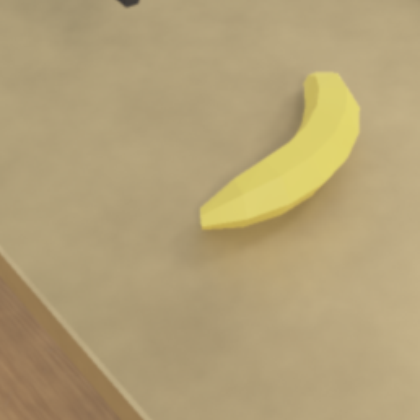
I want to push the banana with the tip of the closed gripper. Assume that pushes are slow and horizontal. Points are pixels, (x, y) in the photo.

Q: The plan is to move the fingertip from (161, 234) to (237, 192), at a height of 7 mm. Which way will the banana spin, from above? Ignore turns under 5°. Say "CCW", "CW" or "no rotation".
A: no rotation
